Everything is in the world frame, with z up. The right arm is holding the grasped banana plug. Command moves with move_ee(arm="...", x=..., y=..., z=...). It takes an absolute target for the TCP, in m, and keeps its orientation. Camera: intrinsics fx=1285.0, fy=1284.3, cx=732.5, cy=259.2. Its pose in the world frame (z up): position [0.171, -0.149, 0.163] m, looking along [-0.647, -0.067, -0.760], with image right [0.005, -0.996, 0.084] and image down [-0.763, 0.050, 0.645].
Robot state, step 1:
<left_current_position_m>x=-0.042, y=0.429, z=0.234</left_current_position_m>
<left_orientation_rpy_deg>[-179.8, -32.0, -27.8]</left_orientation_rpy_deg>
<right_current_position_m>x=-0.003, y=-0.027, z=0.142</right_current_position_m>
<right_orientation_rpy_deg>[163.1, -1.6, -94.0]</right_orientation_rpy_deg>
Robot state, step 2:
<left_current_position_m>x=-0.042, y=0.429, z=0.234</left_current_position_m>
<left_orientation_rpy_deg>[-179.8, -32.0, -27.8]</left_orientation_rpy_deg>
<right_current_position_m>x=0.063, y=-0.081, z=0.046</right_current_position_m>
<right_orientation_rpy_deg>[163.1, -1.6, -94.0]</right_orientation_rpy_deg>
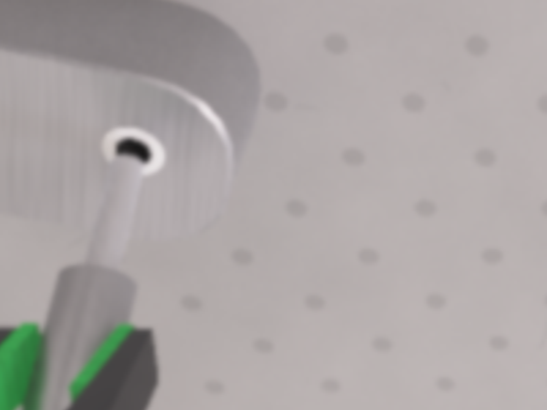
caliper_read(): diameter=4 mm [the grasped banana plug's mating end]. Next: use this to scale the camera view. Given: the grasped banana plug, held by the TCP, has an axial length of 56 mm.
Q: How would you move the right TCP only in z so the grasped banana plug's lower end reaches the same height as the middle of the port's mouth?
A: move_ee(arm="right", x=0.063, y=-0.081, z=0.044)
